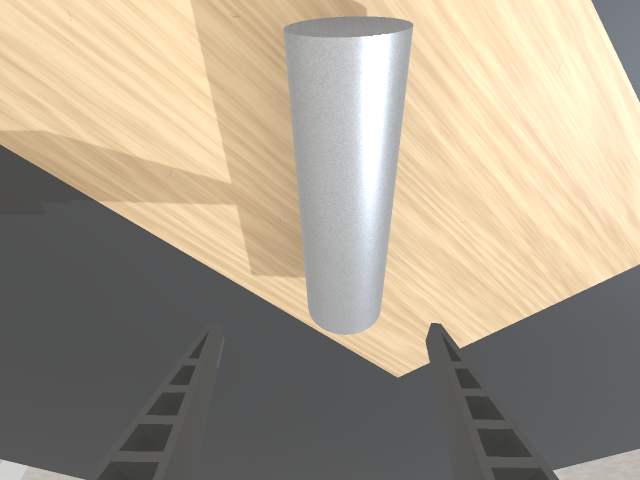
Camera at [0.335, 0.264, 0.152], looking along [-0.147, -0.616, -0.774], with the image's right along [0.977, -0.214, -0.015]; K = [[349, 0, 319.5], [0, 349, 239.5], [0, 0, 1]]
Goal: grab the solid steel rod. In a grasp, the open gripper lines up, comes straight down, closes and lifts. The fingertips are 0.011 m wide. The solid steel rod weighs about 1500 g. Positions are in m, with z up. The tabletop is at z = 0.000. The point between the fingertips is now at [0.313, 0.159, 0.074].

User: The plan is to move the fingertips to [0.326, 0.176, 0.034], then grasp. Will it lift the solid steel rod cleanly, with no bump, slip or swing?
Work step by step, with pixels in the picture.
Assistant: Open fingertips: [258, 223] and [439, 224]
Their height above the table: 0.034 m
Way in: clear.
The fingers overlap it by 0.007 m from their tips.
They meet a corner or a slope.
That's too steep for friction to hold.
Answer: No.

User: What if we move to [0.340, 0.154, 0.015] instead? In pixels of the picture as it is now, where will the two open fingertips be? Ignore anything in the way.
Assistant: [304, 229] and [458, 230]

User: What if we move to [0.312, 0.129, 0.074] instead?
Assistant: [249, 372] and [429, 374]
